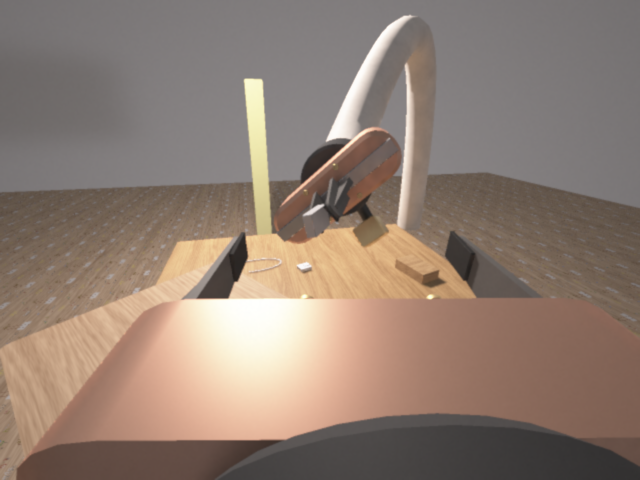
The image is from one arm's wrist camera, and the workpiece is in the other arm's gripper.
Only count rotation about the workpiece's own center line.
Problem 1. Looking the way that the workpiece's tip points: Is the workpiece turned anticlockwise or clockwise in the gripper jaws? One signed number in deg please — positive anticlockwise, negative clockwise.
28.3
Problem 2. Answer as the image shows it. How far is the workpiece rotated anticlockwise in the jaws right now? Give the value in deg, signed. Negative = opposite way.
-28.3
